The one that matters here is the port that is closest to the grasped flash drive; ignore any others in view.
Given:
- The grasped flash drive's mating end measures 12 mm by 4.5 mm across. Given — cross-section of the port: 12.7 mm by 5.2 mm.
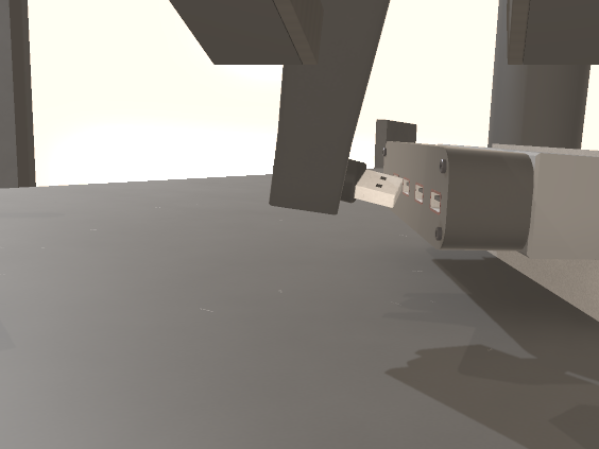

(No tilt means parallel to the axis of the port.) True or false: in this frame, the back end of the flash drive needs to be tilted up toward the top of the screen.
False

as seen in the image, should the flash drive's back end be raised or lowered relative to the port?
it should be lowered.

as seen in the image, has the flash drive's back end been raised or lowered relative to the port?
it's been raised.

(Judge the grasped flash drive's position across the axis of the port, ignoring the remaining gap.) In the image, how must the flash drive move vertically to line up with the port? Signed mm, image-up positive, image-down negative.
-2.1 mm

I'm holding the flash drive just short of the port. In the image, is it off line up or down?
up

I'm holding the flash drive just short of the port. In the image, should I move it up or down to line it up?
down

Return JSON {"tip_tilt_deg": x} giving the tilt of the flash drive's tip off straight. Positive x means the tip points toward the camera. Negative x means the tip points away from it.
{"tip_tilt_deg": 16.5}

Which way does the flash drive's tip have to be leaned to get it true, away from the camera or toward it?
Away

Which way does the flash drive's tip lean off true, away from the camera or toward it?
Toward
